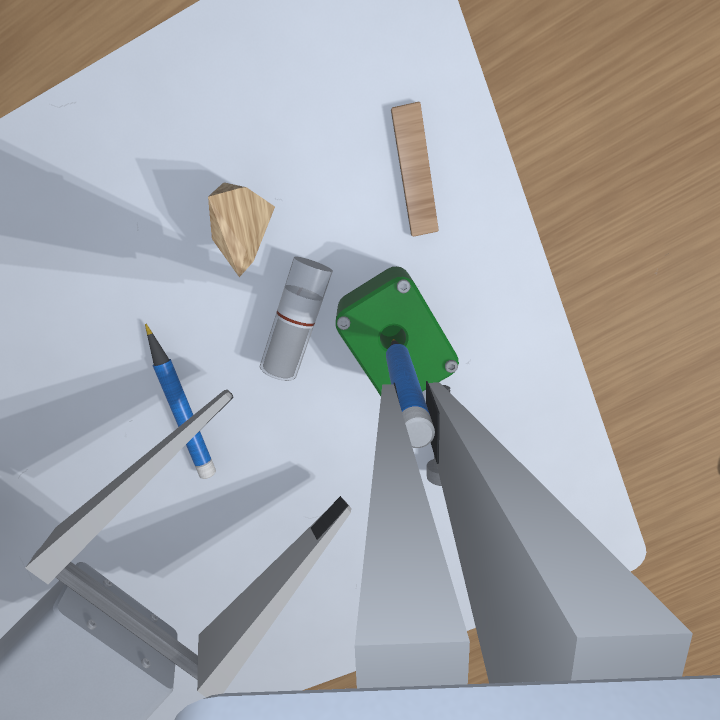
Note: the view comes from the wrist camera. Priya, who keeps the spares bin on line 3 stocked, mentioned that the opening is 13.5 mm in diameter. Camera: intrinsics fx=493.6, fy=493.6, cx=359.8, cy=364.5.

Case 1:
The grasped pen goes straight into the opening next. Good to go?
Yes. It's lined up and straight, so slide it straight in.
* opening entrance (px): (393, 338)
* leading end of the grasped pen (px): (393, 339)
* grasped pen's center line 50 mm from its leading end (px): (402, 374)
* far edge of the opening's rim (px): (396, 350)
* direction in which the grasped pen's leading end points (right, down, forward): [-0.01, -0.33, 0.94]
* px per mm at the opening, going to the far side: 1.9
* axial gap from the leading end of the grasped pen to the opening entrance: 0.27 cm
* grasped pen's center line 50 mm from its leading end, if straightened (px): (402, 374)
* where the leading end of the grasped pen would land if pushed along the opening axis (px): (393, 338)
